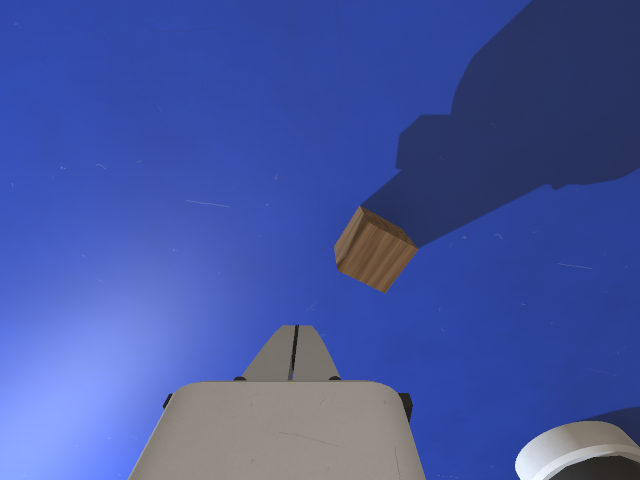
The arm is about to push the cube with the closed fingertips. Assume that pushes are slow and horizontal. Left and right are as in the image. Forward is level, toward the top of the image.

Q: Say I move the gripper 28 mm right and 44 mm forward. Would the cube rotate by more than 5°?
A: Yes
